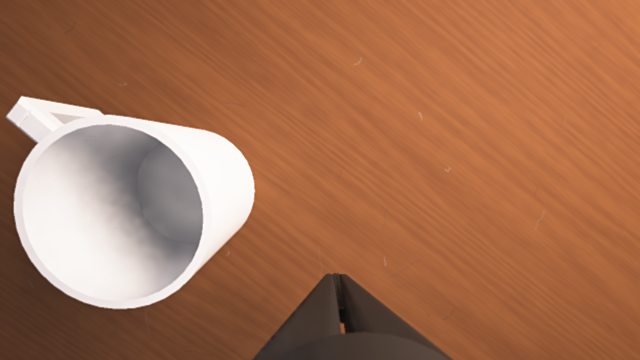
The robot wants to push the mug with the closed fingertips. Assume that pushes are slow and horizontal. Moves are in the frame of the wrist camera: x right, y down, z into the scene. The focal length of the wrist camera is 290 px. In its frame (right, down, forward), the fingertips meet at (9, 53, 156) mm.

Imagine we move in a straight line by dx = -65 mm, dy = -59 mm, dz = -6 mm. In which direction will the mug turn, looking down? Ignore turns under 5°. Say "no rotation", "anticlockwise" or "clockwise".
anticlockwise

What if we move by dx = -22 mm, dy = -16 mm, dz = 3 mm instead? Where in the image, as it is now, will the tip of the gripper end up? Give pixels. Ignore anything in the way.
(295, 249)

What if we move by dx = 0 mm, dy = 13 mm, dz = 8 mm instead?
(335, 297)

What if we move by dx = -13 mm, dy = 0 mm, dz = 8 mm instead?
(311, 274)
